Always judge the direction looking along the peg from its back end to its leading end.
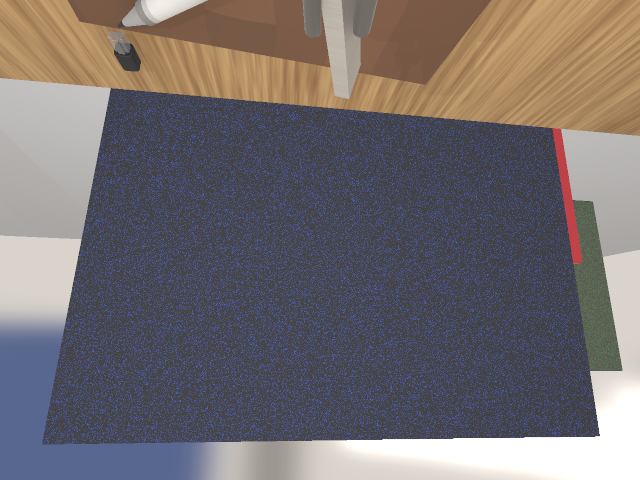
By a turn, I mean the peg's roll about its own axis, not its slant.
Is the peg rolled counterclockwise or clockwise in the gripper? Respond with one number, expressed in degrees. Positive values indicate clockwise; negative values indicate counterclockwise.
18
